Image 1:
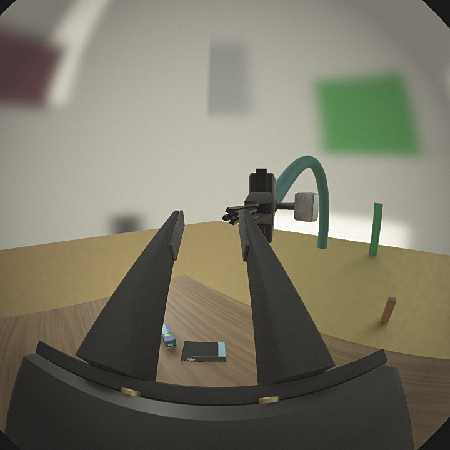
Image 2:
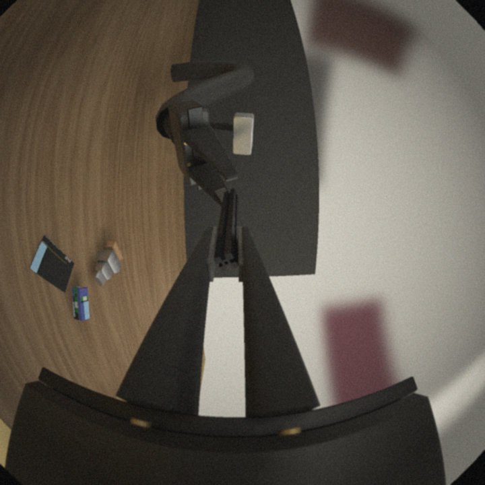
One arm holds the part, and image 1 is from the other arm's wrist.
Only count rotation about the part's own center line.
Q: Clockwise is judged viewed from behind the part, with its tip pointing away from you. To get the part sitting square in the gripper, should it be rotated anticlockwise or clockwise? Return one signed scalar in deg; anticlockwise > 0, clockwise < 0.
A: -24
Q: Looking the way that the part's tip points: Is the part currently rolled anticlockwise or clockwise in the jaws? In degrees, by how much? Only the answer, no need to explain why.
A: Anticlockwise, 24°
